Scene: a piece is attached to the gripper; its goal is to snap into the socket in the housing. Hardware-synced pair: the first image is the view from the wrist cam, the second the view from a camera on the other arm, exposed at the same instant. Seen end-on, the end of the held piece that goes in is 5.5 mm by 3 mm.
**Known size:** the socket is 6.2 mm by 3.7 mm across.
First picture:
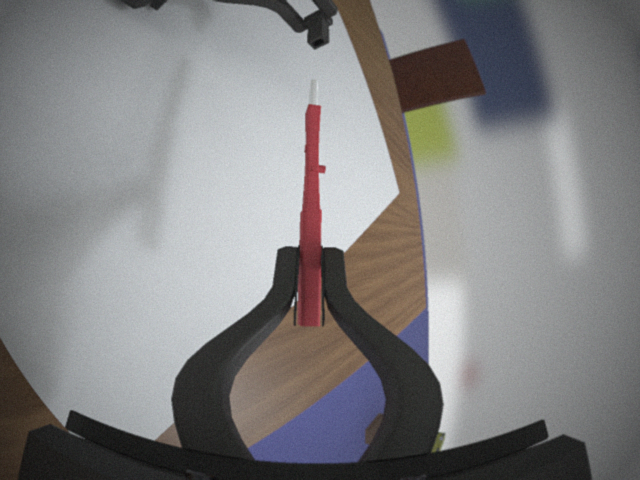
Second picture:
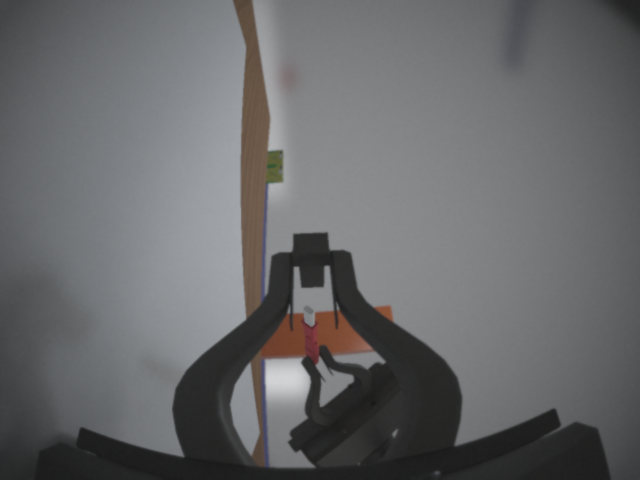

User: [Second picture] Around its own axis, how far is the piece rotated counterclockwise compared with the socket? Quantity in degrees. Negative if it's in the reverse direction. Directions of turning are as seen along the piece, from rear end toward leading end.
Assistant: +41
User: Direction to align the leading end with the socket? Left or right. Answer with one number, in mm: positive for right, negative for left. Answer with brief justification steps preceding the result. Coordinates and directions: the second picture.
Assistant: Leading end at [308, 309], socket at [312, 280]
Gap along the axis ≈ 28.0 mm
Pushed straight in, it lands at [306, 280]
Its miss has a component of 5.8 px left
Scale that way ≈ 2.48 px/mm
Offset = 5.8 / 2.48 = 2.3 mm
Answer: +2.3
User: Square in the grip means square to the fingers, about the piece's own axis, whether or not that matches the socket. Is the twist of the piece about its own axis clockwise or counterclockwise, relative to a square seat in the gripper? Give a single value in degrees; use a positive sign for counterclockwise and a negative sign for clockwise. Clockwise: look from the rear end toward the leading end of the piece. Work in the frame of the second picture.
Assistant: -12
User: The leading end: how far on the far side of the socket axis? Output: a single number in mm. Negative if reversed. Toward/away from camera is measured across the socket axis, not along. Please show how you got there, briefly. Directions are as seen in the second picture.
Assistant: The second picture: leading end at [308, 309], socket at [312, 280]
The first picture: leading end at [313, 83], socket at [318, 42]
Let g be the gap along the axis, d the offset away from the second picture's camera, and s the offset to the right in the second picture
s ≈ -2.4 mm
In the second picture it looks 14.3 mm out along the axis: 0.52 g - 0.86 d - 0.02 s = 14.3
In the first picture it looks 19.0 mm out along the axis: 0.64 g + 0.63 d - 0.44 s = 19.0
Solving: g = 27.8 mm, d = 0.2 mm
Answer: +0.2
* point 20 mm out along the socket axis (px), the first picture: [317, 68]
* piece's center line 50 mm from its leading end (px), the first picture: [311, 184]
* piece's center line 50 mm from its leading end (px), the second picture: [311, 341]
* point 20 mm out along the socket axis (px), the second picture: [313, 302]
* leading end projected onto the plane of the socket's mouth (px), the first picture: [314, 44]
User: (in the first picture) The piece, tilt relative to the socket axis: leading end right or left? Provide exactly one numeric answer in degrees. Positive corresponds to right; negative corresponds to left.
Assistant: 0
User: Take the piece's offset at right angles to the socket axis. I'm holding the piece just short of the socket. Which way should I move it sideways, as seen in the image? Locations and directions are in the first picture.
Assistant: Right.
